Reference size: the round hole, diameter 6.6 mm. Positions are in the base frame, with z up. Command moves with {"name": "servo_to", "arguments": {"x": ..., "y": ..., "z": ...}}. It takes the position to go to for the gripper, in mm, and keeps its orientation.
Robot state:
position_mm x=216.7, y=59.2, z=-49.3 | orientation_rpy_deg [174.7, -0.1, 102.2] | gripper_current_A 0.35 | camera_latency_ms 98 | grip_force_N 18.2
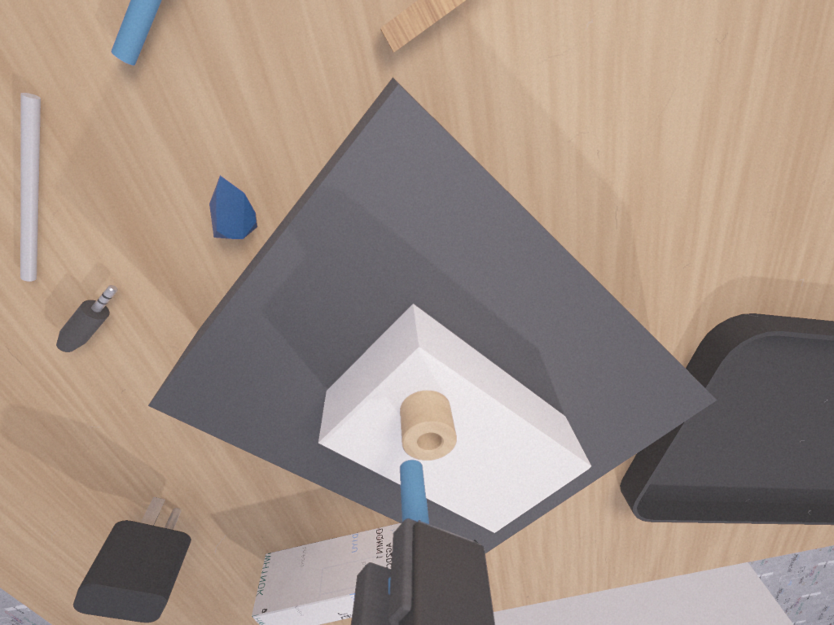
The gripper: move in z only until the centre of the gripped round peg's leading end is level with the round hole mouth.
{"name": "servo_to", "arguments": {"x": 216.7, "y": 59.2, "z": -49.5}}
